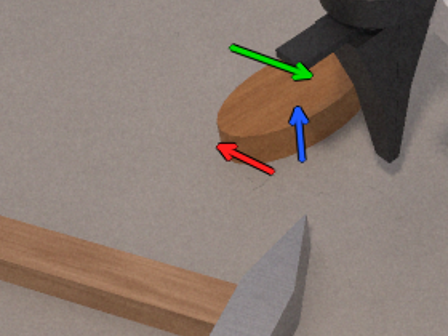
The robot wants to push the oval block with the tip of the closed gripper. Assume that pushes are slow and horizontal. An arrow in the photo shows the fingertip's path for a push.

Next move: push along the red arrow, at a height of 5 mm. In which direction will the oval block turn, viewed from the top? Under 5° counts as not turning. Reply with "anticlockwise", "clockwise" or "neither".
clockwise
